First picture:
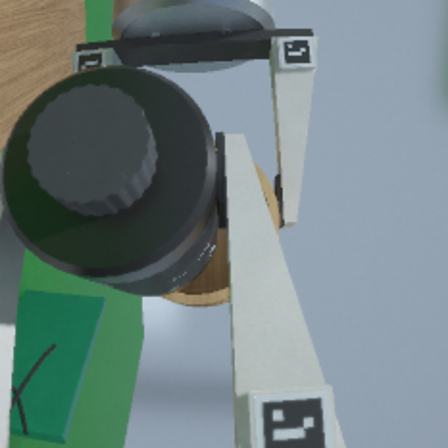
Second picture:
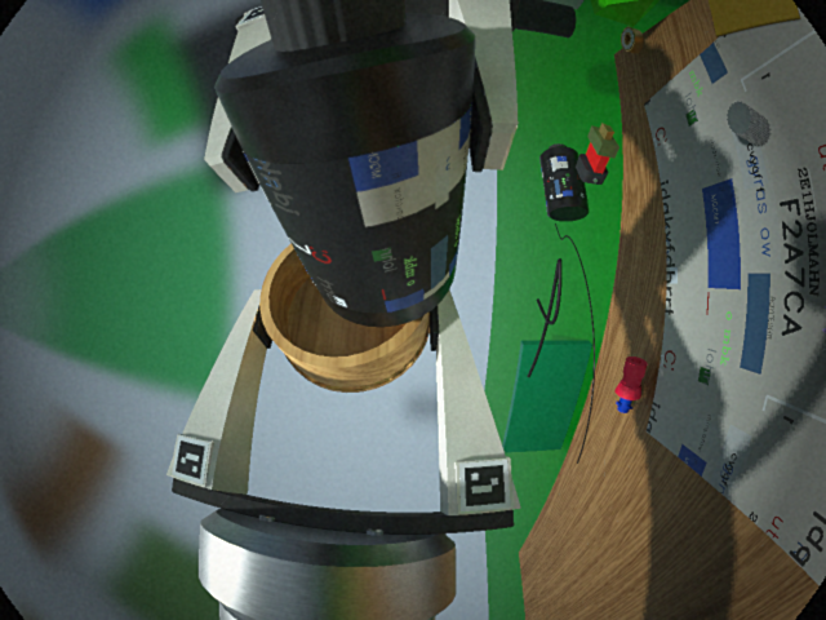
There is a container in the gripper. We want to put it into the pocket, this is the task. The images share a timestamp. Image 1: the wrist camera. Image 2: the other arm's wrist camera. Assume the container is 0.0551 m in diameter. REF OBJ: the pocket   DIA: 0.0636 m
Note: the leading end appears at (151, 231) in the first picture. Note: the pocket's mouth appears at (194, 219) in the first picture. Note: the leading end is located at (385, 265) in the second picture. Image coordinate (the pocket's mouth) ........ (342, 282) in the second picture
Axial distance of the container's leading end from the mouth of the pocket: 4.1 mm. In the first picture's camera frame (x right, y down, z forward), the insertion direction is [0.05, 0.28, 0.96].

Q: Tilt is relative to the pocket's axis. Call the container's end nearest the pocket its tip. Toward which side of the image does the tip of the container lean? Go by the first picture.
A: Left

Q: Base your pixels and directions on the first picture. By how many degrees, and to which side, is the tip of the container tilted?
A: 3° to the left

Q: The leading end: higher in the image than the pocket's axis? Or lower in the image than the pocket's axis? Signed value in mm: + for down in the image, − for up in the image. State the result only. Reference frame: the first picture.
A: 5.6

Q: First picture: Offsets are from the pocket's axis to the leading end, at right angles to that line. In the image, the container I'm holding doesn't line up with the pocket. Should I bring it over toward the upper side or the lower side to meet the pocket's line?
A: upper

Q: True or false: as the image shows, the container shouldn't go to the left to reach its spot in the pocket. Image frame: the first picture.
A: True

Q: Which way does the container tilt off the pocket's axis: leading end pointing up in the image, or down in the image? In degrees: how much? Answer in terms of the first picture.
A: Down, 2 degrees
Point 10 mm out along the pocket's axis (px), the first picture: (191, 215)
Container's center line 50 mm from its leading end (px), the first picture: (128, 199)
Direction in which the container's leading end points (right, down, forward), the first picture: [0.00, 0.32, 0.95]
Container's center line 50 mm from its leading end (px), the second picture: (363, 159)
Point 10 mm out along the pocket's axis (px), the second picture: (337, 267)
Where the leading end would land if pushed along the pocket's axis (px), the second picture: (386, 271)
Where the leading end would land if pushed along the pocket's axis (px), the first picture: (153, 232)

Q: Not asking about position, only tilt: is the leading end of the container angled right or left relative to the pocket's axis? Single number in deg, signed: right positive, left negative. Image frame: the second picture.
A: 4

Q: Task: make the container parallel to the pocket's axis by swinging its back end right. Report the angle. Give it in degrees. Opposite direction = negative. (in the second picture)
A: 4

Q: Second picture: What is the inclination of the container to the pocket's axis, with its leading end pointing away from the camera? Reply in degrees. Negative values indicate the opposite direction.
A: 1

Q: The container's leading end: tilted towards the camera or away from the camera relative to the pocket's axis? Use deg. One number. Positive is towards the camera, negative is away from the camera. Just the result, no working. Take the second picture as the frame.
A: -1
